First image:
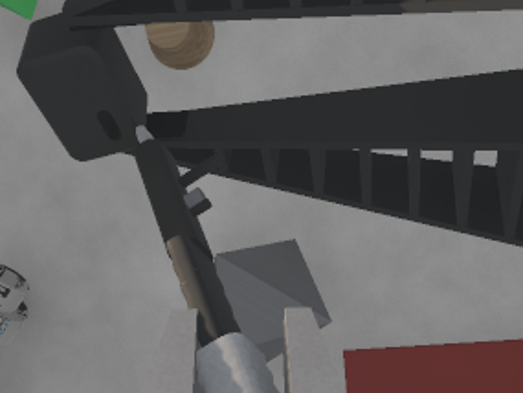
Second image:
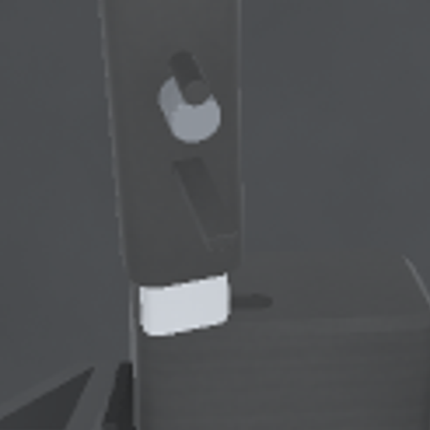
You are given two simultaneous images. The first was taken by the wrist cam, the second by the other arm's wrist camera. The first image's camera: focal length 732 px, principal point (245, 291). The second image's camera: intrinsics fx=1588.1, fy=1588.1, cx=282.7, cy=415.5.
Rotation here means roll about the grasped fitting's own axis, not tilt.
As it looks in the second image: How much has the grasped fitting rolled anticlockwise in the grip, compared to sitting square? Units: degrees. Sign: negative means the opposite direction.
27
